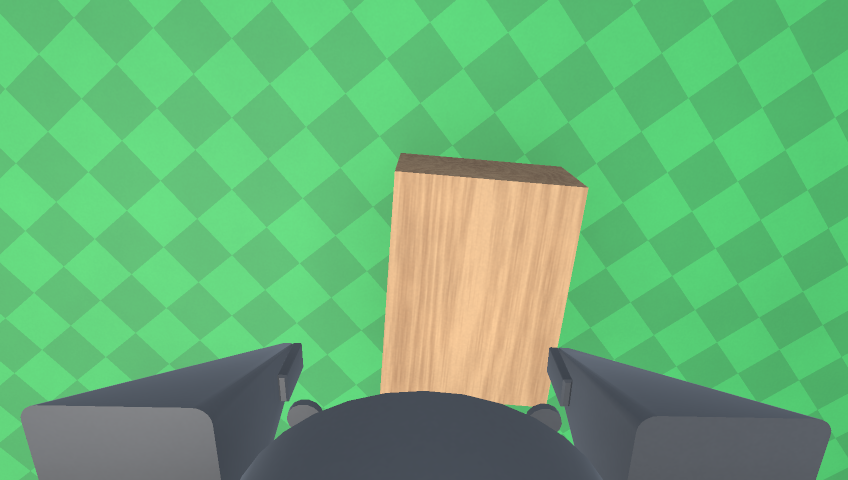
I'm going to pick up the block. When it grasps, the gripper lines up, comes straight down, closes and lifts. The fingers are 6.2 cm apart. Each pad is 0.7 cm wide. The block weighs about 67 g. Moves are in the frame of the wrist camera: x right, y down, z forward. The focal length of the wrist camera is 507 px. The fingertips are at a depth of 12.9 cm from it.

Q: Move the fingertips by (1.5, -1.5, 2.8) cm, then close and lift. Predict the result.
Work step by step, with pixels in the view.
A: Open fingertips: (373, 284) and (574, 287)
Their height above the table: 2.1 cm
Way in: clear.
The fingers overlap it by 0.9 cm from their tips.
Width at the pads: 5.2 cm
Once gripped, the pads press on it head-on.
Weight: about 67 g
Center of mass: (472, 278), 0.1 cm horizontally from the middle of where it's gripped
The pads can hold that.
Answer: It's held firmly, and lifts cleanly.

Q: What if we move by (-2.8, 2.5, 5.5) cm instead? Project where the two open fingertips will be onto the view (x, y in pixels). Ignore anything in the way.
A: (261, 388) and (431, 391)

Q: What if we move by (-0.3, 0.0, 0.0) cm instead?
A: (291, 354) and (535, 358)
